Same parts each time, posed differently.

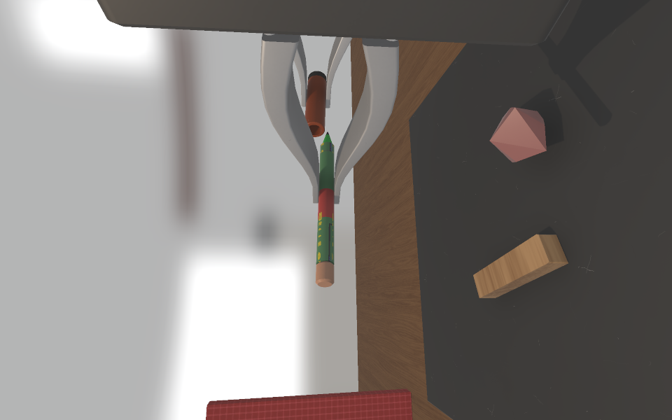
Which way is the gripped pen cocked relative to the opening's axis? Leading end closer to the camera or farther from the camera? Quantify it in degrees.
4° farther
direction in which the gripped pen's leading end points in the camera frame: [0.00, -0.82, 0.57]
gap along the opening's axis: 1 mm

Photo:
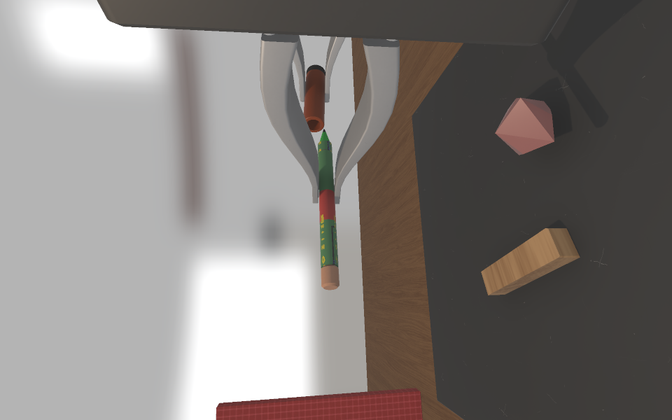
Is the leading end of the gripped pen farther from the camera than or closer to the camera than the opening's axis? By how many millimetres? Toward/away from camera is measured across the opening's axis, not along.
3 mm farther
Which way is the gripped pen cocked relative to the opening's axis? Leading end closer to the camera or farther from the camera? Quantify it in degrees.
0°
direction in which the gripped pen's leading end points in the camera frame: [-0.05, -0.86, 0.52]
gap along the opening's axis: 0 mm

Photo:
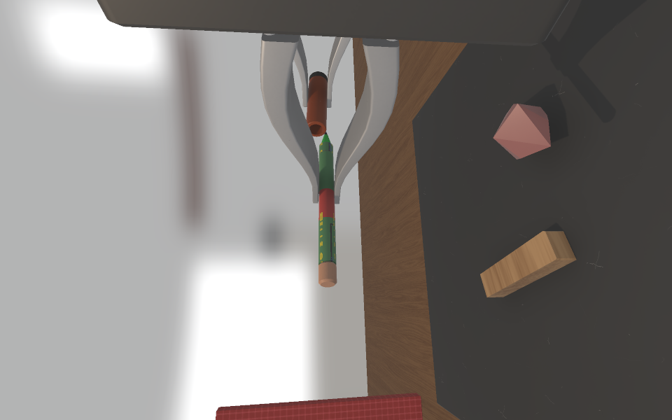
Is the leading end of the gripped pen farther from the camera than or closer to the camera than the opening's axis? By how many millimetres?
1 mm closer
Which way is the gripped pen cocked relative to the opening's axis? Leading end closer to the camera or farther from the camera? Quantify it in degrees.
3° farther
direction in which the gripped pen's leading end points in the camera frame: [-0.03, -0.82, 0.57]
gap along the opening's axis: 3 mm

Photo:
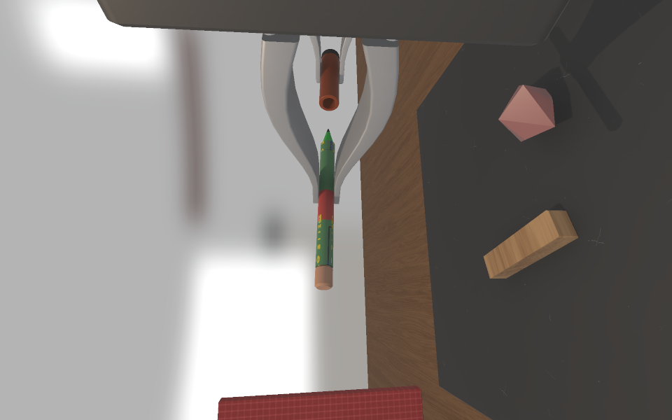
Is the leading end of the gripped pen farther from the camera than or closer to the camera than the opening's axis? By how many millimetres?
0 mm
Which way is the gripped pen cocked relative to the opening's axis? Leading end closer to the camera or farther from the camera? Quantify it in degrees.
0°
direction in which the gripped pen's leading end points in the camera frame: [0.01, -0.86, 0.51]
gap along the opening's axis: 24 mm

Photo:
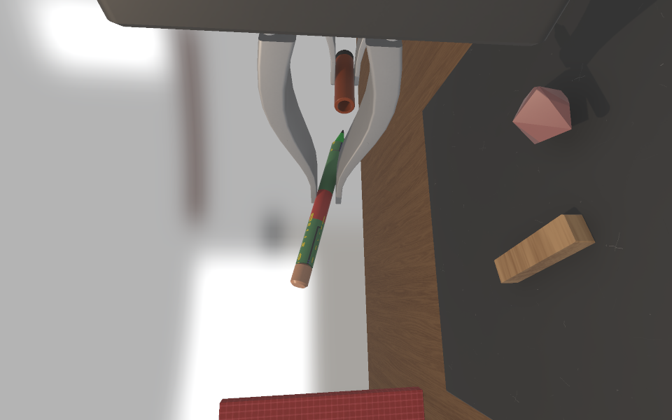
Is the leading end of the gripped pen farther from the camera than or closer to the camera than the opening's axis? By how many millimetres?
3 mm farther
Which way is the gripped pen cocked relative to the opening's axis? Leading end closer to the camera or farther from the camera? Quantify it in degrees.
0°
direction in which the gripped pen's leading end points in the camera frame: [0.22, -0.84, 0.50]
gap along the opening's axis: 18 mm

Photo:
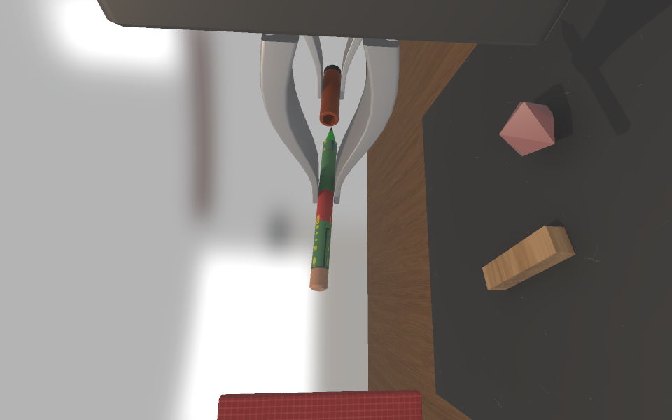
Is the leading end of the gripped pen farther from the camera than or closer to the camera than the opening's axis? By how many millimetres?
11 mm closer
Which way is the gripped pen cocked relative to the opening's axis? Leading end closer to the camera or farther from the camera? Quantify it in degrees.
2° closer
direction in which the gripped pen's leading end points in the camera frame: [0.05, -0.87, 0.49]
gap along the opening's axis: 19 mm

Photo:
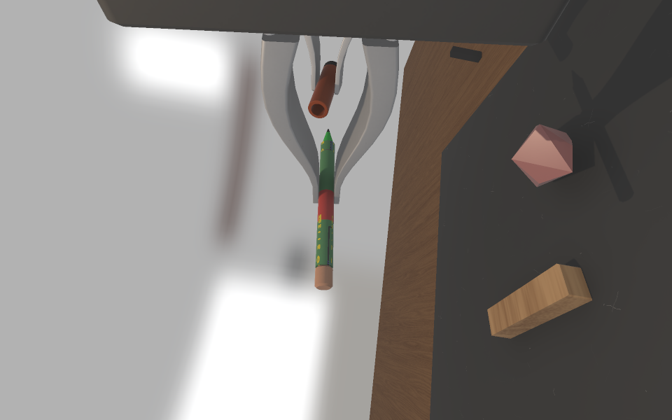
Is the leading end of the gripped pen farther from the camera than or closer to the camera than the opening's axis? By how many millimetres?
2 mm farther
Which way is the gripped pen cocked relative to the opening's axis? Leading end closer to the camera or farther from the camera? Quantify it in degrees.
4° closer
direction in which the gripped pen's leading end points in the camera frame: [0.01, -0.86, 0.51]
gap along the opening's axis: 13 mm
